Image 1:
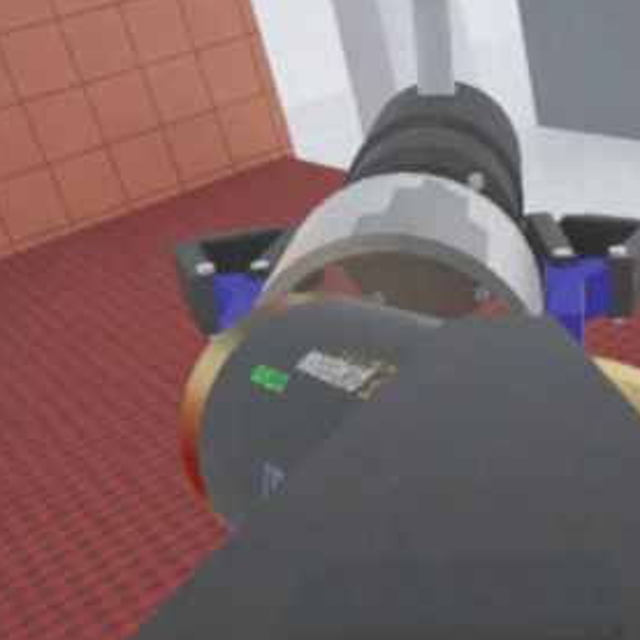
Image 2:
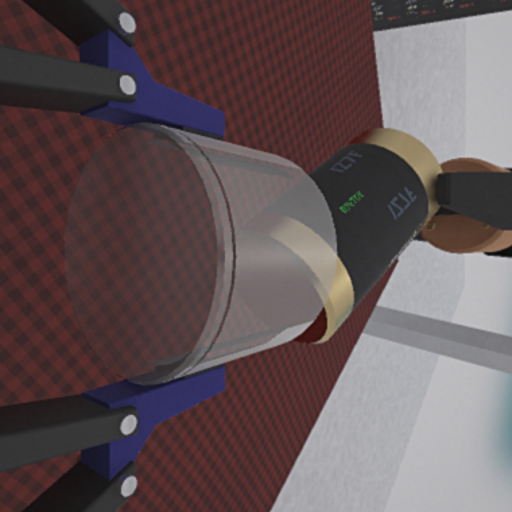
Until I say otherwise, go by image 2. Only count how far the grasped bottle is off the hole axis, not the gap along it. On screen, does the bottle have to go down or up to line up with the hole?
Up
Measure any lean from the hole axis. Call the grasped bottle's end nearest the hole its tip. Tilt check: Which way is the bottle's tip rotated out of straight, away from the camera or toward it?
The tip is rotated 16° away from the camera.
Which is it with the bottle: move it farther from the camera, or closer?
Move it closer to the camera, 3 mm.
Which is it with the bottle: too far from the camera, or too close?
Too far from the camera, 3 mm.
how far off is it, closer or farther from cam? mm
farther, 3 mm
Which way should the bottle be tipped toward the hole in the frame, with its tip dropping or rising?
rising
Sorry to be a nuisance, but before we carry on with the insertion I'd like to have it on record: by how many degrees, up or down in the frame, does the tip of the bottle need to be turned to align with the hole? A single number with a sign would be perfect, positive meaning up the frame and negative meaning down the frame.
+31°
